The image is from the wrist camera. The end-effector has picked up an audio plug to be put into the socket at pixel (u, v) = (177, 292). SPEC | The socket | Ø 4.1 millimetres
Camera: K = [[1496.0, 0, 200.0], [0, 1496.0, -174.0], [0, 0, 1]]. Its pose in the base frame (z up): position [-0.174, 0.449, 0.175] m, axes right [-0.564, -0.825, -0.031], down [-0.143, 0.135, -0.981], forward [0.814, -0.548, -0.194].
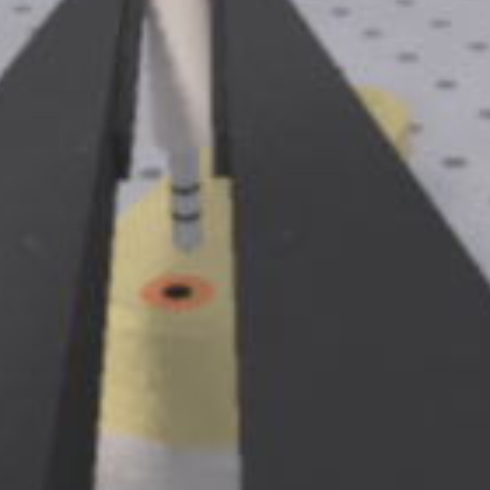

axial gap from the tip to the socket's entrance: 14 mm
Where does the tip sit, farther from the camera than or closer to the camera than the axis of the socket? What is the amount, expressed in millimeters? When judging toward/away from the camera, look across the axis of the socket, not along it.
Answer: closer, 15 mm
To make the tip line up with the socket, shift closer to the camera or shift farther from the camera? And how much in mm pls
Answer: farther, 15 mm
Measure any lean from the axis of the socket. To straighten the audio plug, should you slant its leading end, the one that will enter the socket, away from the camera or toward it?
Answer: toward
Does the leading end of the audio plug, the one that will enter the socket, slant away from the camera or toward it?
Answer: away
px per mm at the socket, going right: 7.9
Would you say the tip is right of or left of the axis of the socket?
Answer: right
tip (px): (187, 246)
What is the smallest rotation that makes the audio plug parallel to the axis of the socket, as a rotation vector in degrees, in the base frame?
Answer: [4, 5, 0]
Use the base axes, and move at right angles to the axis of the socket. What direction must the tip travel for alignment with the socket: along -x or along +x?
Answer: +x
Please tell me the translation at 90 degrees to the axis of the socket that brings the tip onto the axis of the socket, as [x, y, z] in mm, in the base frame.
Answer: [13.5, -6.9, 0.0]
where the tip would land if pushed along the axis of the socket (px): (191, 356)
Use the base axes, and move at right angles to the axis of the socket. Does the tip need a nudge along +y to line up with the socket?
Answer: no
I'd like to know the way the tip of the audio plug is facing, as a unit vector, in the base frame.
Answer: [0.09, -0.06, -0.99]
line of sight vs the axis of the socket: 61.6°
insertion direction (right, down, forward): [0.03, 0.98, 0.19]
